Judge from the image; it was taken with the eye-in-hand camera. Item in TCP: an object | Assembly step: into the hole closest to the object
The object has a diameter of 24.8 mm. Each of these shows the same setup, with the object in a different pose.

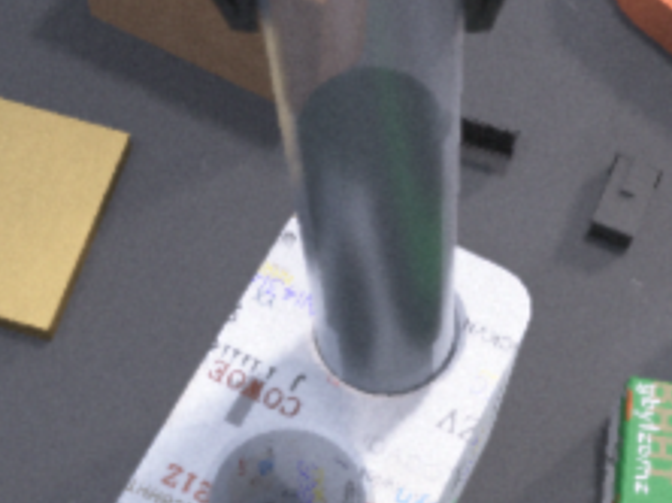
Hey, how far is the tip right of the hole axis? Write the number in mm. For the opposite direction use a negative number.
-0.1

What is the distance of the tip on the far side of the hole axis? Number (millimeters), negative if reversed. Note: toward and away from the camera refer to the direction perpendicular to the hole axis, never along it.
-5.5

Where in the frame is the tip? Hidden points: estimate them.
(385, 329)

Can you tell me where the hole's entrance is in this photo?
(386, 323)

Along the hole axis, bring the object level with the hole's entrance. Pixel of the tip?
(382, 350)

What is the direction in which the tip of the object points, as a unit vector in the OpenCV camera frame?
[0.00, 0.43, 0.90]

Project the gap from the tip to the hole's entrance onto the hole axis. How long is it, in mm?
9.6 mm

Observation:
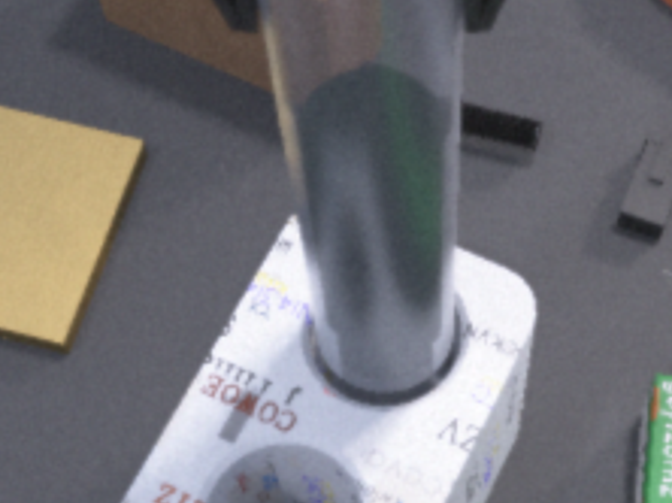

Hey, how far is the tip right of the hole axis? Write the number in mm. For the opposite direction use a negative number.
0.0

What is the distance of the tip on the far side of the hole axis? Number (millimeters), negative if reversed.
0.0

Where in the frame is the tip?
(385, 329)

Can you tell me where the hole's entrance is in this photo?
(385, 331)

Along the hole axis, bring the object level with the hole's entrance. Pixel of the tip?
(385, 331)

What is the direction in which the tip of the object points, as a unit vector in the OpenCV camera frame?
[0.00, 0.43, 0.90]

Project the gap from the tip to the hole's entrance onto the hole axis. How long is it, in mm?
0.6 mm

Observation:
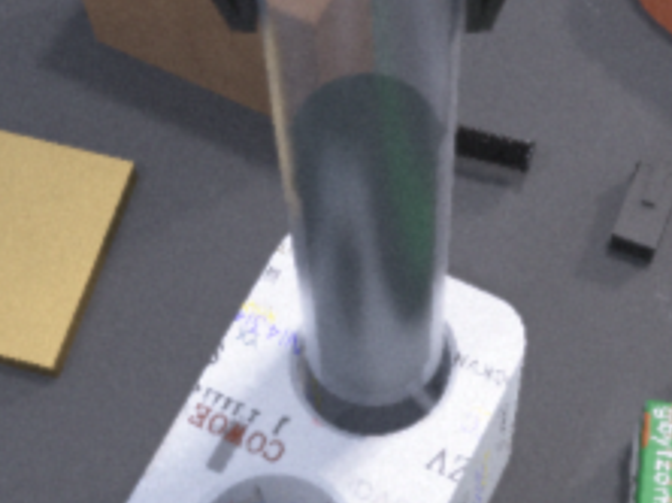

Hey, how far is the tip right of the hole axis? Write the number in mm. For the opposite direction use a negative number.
0.3

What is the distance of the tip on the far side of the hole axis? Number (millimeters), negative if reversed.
2.5

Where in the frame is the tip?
(374, 343)

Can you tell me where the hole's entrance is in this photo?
(374, 360)

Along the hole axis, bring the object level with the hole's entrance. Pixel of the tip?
(374, 347)

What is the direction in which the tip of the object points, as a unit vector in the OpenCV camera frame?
[-0.02, 0.46, 0.89]

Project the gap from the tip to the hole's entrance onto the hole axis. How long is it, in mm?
1.8 mm

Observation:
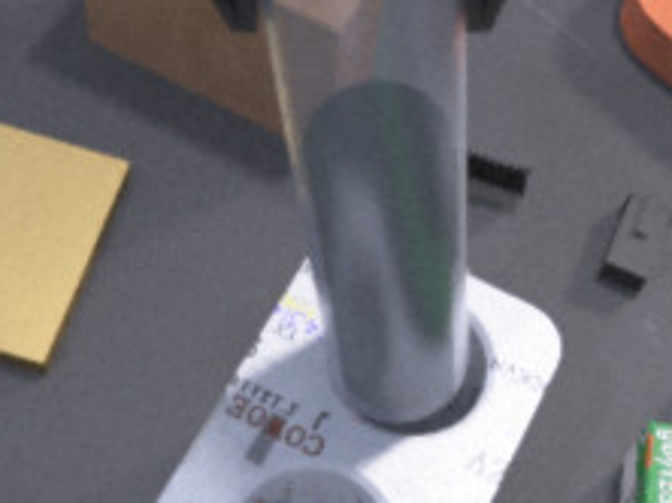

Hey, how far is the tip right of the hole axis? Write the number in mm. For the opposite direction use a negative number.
-2.5

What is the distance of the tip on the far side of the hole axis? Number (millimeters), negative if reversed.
-1.5

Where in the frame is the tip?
(398, 360)

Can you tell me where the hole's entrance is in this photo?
(412, 360)

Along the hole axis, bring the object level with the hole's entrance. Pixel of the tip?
(397, 364)

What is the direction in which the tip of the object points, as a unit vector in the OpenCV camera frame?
[0.02, 0.49, 0.87]

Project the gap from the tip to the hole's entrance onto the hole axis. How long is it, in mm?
1.8 mm

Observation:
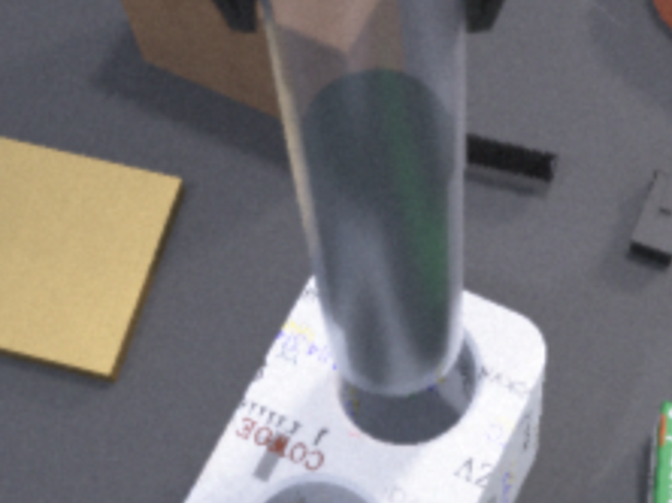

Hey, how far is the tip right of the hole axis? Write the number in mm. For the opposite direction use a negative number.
-0.9

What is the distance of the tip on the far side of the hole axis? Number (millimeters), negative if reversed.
-0.8

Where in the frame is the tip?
(394, 333)

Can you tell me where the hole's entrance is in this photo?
(405, 374)

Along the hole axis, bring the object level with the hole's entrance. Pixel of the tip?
(401, 379)

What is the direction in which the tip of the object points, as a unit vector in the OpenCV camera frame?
[0.01, 0.44, 0.90]

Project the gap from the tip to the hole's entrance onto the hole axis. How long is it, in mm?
24.9 mm

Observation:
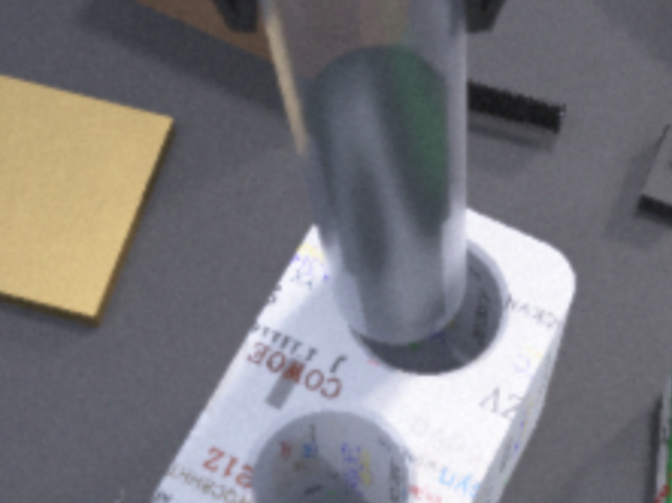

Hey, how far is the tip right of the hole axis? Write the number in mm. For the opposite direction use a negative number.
-5.5

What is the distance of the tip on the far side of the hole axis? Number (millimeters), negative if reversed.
2.2

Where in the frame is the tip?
(398, 281)

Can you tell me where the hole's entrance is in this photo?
(427, 302)

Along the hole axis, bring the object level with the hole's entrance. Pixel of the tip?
(398, 290)

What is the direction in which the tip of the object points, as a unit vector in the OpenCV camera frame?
[0.02, 0.35, 0.94]

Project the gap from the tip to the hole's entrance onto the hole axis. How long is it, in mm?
4.1 mm

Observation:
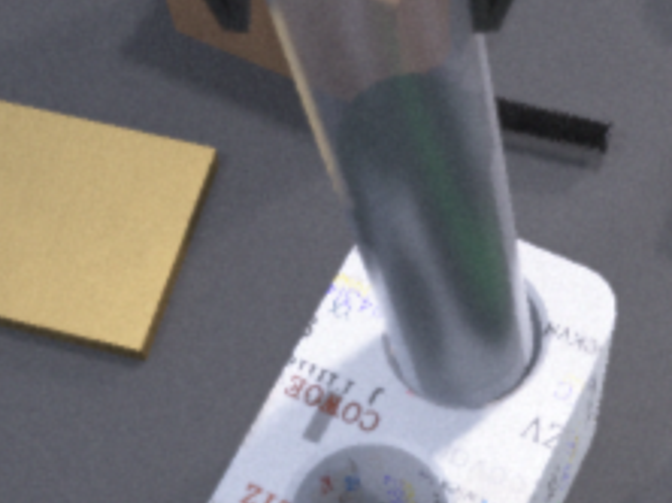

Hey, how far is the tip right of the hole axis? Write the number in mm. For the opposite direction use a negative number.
-0.4

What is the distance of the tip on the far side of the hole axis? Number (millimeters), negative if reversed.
-3.7

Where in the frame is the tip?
(464, 344)

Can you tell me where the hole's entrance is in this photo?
(466, 330)

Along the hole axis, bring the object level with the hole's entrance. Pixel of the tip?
(464, 349)

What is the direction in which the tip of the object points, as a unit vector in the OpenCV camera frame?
[0.12, 0.46, 0.88]

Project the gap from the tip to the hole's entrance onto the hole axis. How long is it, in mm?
2.4 mm

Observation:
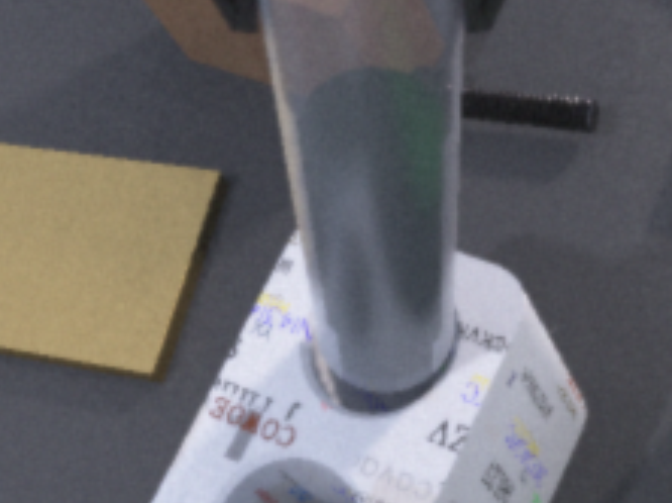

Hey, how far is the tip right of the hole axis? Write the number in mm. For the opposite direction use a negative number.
2.5

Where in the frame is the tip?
(385, 329)

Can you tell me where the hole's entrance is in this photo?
(379, 339)

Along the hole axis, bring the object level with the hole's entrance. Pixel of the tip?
(392, 338)

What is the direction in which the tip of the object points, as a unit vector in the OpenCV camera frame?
[0.00, 0.43, 0.90]

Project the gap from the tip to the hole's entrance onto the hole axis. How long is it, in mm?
4.2 mm
